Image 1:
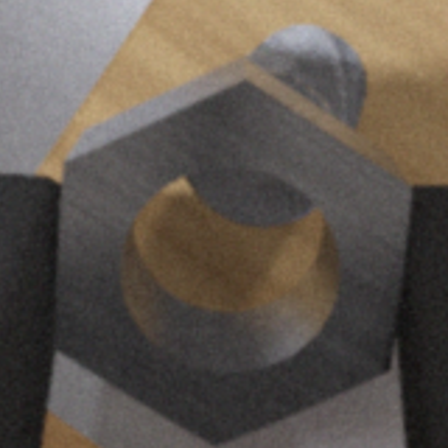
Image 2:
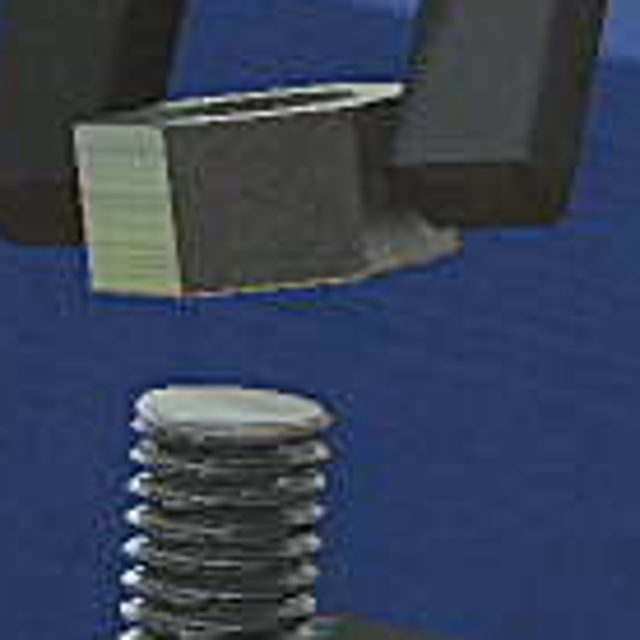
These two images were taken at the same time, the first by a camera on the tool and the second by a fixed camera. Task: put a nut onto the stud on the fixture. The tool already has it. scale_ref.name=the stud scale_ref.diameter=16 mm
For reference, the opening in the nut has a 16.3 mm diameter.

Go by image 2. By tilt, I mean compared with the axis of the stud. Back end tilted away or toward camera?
away
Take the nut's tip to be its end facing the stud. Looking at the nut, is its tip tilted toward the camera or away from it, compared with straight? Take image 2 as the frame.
toward
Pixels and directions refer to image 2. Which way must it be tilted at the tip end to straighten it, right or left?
left
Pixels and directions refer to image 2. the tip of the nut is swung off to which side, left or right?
right
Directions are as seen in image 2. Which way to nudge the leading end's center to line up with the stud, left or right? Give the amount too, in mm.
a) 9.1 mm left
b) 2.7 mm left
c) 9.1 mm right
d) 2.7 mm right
b
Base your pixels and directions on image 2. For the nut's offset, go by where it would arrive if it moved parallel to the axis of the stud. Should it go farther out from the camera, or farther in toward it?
Farther in toward the camera, 3.3 mm.
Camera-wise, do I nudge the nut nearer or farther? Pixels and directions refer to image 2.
nearer
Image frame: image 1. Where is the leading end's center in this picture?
x=228, y=224
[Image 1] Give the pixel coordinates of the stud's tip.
x=259, y=151
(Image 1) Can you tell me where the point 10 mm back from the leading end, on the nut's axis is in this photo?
x=229, y=258
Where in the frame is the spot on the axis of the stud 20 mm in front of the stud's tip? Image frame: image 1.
x=218, y=208
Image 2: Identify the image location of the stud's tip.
x=232, y=404
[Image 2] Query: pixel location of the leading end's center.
x=275, y=272
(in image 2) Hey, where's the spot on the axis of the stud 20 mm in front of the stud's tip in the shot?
x=249, y=157
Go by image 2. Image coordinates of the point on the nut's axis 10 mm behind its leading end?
x=262, y=149
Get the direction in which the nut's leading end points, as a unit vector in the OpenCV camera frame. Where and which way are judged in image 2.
[0.10, 0.99, 0.12]
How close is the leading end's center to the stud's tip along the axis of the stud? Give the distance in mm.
10.3 mm
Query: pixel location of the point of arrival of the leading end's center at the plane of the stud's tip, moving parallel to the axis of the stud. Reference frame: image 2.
x=266, y=398
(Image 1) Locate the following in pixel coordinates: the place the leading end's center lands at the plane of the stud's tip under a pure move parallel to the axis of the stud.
x=248, y=193
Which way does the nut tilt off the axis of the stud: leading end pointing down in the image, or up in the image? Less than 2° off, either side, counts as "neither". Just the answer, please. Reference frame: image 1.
neither
